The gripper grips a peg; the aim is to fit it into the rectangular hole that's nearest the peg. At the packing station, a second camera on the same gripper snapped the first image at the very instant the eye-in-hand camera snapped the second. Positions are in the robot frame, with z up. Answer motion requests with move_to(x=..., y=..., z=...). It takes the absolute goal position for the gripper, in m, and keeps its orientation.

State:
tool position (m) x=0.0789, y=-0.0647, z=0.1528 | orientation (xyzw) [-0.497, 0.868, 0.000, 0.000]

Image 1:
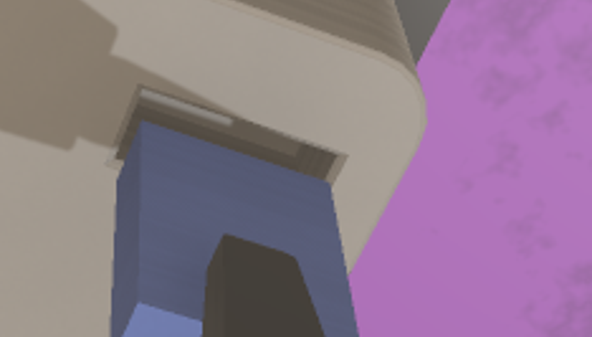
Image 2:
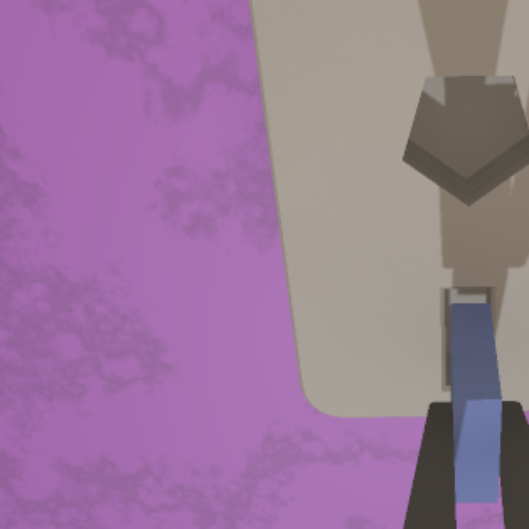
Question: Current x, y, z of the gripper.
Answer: x=0.0789, y=-0.0647, z=0.1528
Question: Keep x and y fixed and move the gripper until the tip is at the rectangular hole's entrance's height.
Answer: move_to(x=0.0789, y=-0.0647, z=0.1473)
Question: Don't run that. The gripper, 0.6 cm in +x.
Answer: move_to(x=0.0849, y=-0.0647, z=0.1528)
